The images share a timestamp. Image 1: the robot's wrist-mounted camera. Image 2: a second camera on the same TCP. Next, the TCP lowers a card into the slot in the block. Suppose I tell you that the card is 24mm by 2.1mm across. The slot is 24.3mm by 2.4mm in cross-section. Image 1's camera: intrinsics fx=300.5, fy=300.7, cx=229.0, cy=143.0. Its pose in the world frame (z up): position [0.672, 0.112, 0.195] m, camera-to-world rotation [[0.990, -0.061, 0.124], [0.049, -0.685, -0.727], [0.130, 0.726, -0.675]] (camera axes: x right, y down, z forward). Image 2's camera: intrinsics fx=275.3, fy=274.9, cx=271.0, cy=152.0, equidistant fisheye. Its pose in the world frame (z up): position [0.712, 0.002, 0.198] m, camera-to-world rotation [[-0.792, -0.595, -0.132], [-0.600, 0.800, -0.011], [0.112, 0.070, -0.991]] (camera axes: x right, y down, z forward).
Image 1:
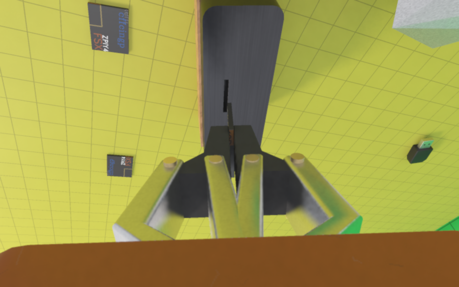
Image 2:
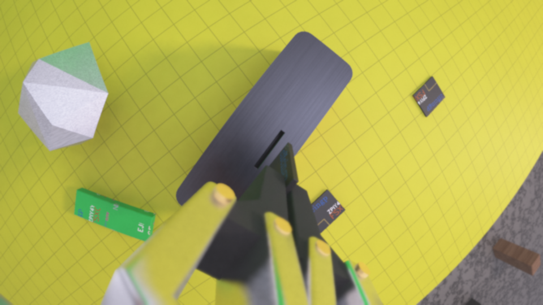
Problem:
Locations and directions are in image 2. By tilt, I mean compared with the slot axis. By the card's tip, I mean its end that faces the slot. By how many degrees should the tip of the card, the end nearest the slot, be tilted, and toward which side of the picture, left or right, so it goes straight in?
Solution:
6° to the left

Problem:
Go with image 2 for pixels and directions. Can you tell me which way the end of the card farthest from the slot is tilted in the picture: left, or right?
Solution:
Left

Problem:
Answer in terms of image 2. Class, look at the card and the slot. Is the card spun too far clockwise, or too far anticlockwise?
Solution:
anticlockwise

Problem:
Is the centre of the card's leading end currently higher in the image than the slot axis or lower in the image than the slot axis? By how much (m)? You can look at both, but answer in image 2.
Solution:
Lower, 0.005 m

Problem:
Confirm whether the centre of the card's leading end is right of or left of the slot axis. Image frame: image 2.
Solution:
Left

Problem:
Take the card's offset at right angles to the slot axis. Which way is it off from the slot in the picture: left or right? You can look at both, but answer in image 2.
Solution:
Left

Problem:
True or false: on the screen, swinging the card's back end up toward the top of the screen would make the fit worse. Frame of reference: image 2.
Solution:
False

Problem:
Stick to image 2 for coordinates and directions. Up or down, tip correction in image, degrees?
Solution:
Down 19°
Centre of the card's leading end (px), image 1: [229, 124]
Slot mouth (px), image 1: [225, 96]
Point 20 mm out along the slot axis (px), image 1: [230, 119]
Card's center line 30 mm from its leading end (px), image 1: [231, 152]
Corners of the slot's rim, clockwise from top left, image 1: [224, 80], [228, 79], [227, 112], [223, 112]
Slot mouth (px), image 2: [269, 149]
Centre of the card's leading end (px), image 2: [273, 164]
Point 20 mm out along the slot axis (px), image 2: [273, 152]
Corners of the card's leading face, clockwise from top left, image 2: [288, 141], [292, 144], [259, 185], [255, 182]
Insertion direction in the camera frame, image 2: [-0.11, -0.07, 0.99]
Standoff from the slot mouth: 0.029 m
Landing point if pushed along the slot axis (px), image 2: [266, 158]
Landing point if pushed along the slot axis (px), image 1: [223, 90]
